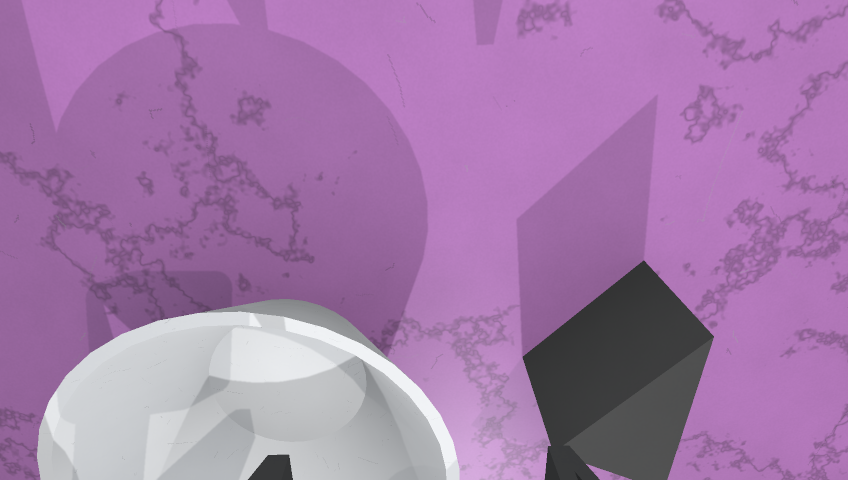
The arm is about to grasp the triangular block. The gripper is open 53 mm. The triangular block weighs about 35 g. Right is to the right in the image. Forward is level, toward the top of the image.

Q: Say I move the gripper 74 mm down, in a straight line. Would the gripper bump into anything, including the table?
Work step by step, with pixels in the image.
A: Path of the gripper's tip: (419, 471) to (415, 297)
Height above the table: 71 mm to -3 mm
After 46 mm, a finger hits the bowl at (321, 331).
Answer: Yes

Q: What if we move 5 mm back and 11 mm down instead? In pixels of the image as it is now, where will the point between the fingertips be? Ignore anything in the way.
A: (418, 447)

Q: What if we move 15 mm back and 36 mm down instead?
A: (417, 409)

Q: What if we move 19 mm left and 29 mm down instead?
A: (345, 384)

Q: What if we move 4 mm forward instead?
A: (419, 457)

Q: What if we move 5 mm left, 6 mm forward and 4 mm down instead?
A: (395, 433)

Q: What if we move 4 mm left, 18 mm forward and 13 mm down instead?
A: (399, 362)

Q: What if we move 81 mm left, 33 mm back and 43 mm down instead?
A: (148, 445)
